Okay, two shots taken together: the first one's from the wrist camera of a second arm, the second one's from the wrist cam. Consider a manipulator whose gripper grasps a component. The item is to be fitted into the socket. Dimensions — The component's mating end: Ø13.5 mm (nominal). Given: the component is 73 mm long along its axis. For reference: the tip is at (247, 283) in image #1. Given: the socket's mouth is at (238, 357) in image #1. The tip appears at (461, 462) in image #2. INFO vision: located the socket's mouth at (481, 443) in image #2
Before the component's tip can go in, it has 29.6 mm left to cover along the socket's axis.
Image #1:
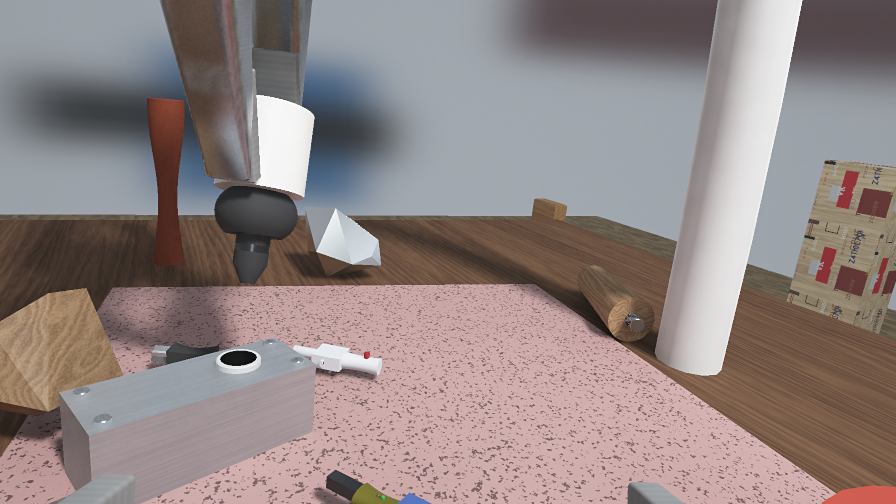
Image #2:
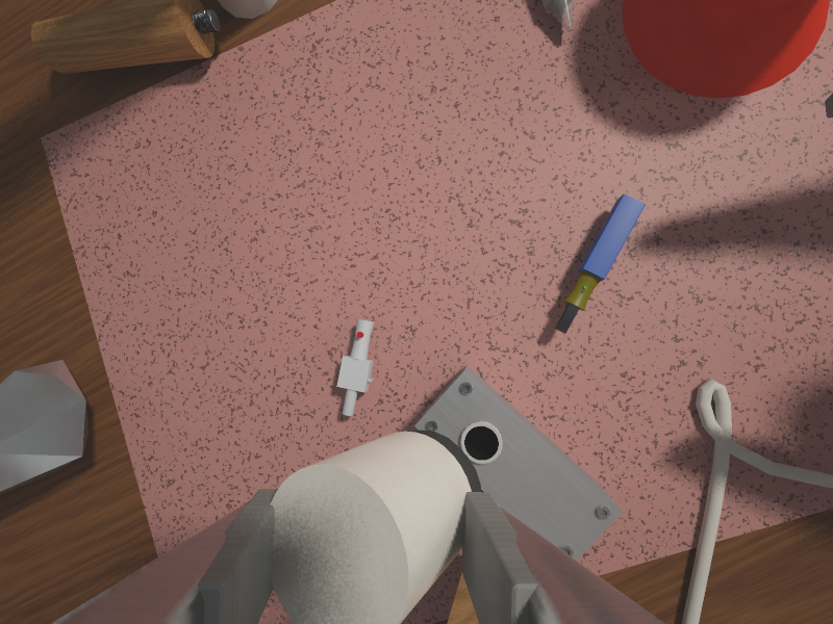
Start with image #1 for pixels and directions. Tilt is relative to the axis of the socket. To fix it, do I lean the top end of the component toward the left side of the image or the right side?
Left side

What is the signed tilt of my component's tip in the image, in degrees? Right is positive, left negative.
-7°
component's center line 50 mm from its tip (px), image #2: (388, 514)
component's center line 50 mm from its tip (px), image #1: (263, 163)
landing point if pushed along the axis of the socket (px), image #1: (246, 350)

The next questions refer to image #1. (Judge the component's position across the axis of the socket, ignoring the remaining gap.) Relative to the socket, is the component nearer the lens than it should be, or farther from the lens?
Farther

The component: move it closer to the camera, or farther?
Closer
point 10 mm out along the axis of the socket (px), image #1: (238, 335)

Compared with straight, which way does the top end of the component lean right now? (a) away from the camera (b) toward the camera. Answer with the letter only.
a
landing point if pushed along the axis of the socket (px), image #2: (463, 441)

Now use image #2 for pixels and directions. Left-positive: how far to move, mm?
-7.2 mm

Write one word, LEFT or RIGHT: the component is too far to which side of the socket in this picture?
LEFT
